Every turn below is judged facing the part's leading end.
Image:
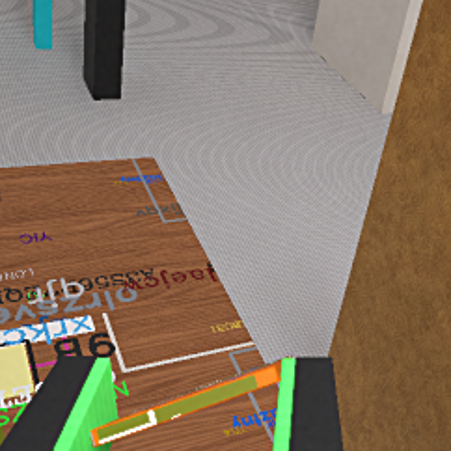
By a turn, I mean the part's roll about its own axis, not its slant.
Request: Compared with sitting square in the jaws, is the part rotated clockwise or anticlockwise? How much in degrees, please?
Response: 19° clockwise
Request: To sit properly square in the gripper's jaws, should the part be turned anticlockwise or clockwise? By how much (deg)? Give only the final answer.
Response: 19° anticlockwise
